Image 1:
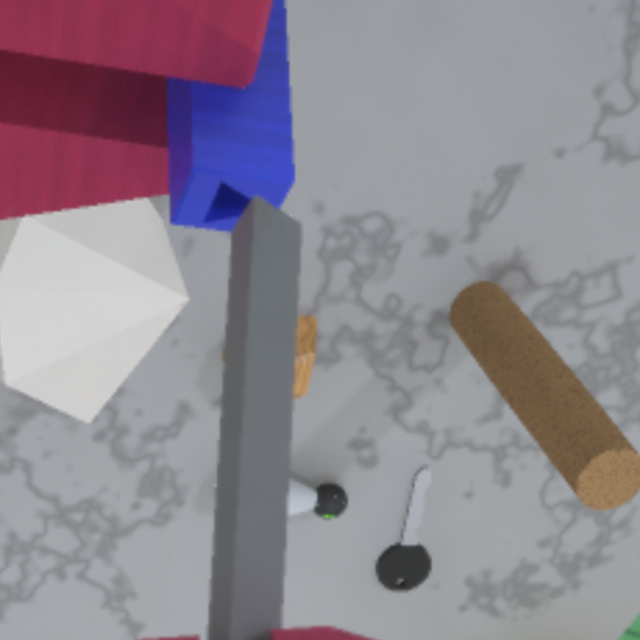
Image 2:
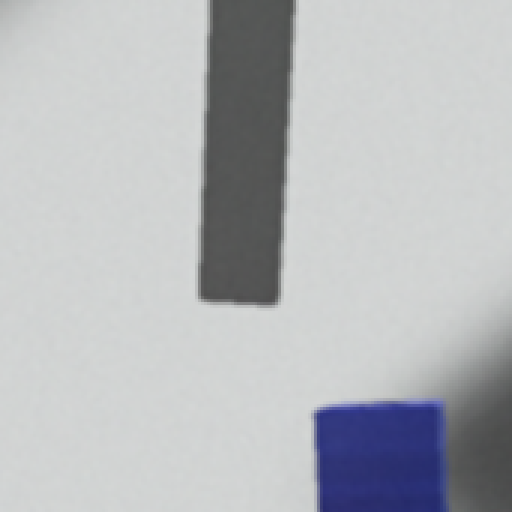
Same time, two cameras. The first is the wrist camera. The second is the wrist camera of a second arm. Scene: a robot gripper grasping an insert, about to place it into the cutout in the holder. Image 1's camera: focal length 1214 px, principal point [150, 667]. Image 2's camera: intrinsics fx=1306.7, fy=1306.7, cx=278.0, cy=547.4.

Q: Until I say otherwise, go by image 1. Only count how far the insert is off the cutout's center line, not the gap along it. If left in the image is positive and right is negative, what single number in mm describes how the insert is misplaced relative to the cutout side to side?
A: -3.6 mm
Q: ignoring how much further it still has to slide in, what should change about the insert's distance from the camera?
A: make it farther
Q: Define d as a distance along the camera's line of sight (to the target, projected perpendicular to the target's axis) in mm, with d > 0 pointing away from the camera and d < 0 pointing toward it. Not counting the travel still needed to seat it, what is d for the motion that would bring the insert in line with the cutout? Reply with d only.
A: 12.0
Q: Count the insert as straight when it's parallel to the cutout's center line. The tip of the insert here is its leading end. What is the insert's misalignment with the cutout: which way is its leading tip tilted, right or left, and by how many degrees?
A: Right, 5.3 degrees
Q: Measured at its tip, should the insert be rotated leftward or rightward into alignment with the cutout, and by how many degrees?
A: Leftward, 5.3°
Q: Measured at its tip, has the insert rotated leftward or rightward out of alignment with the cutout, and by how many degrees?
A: Rightward, 5.3°
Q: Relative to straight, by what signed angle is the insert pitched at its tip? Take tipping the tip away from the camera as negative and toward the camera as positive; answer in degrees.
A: +5.3°
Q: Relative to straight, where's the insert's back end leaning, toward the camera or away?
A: It's leaning away from the camera.
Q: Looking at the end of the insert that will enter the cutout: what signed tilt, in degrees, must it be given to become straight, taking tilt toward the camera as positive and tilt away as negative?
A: -5.3°
